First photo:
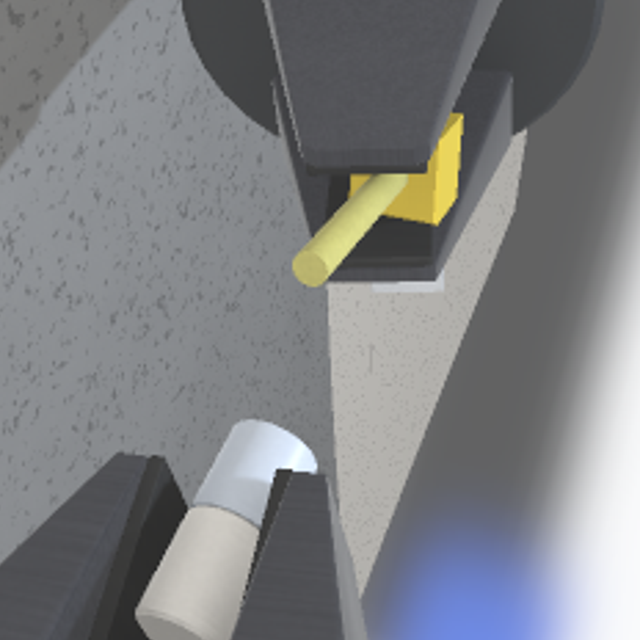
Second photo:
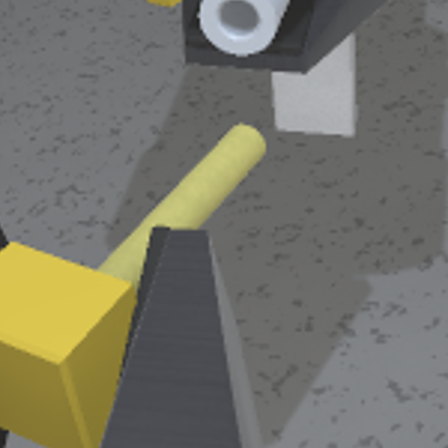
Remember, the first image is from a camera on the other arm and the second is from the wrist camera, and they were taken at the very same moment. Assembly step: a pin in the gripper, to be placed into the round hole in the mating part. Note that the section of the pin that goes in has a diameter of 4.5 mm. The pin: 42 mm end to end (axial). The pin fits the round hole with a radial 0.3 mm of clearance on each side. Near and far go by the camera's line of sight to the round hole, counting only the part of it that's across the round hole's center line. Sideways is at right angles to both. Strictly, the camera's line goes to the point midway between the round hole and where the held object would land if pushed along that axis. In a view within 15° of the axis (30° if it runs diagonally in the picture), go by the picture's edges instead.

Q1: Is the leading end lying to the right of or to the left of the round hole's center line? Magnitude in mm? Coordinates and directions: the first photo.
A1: left, 6.2 mm
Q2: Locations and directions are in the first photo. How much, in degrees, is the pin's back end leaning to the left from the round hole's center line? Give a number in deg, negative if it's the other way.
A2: -5
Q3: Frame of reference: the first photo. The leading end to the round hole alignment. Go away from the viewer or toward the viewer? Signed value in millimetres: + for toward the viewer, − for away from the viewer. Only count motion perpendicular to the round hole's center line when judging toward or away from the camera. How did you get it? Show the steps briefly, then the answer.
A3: The first photo: leading end at (309, 269), round hole at (274, 450)
The second photo: leading end at (247, 142), round hole at (237, 19)
Let g be the gap along the axis, d the offset away from the first photo's camera, and s the offset to the right in the first photo
s ≈ -6.2 mm
In the first photo it looks 20.3 mm out along the axis: 0.87 g - 0.49 d - 0.01 s = 20.3
In the second photo it looks 11.5 mm out along the axis: 0.48 g + 0.71 d - 0.51 s = 11.5
Solving: g = 21.6 mm, d = -2.9 mm
So: -2.9
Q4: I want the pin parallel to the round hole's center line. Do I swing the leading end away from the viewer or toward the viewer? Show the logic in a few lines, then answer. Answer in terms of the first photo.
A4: Leading end at (309, 269)
20 mm back along its center line: (367, 203)
If it were straight, that would be at (373, 164)
The difference has a component of 31.0 px away from the viewer
At about 5.36 px/mm, that's 31.0 / 5.36 = 5.8 mm
Its back end leans asin(5.8 / 20) = 17° that way, so its leading end points toward the viewer
So: away
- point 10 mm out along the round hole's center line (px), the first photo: (310, 381)
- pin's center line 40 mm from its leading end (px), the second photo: (27, 380)
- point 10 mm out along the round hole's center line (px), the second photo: (219, 56)
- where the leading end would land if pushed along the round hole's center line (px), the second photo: (283, 51)
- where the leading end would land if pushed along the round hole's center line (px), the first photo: (229, 408)
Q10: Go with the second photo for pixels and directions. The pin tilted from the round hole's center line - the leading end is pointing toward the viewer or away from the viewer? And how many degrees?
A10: toward, 10°
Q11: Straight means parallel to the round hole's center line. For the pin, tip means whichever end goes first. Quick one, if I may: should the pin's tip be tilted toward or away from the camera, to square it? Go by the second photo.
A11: Away
